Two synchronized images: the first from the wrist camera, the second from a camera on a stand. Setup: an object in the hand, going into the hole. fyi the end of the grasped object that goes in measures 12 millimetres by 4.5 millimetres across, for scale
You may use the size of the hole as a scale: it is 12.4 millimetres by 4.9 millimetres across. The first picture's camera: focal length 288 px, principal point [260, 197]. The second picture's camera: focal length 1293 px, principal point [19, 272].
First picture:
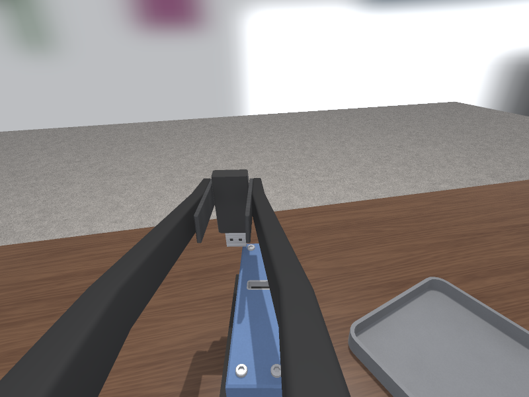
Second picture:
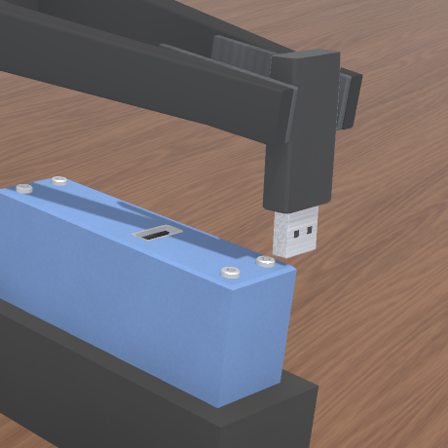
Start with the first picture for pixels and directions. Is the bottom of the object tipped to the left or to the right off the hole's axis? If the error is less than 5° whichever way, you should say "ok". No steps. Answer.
ok
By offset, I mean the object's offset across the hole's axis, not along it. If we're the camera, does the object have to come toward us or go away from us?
toward us
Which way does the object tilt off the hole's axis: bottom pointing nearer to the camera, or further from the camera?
Further
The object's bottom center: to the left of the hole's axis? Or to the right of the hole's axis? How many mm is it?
Left, 11.8 mm
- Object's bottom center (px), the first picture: [237, 244]
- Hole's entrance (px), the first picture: [260, 284]
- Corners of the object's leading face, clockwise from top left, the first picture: [227, 241], [247, 241], [246, 246], [226, 246]
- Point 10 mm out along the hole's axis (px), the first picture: [260, 269]
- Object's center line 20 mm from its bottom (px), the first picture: [234, 218]
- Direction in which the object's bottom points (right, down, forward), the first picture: [0.03, 0.84, 0.55]
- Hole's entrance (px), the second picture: [157, 232]
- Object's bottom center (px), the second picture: [294, 252]
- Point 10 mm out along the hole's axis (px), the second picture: [161, 196]
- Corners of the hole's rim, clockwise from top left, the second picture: [133, 234], [166, 225], [180, 231], [147, 240]
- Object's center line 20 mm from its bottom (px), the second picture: [299, 173]
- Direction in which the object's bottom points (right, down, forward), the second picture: [0.00, 0.95, 0.30]
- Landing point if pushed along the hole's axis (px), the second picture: [293, 259]
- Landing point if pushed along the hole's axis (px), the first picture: [237, 246]
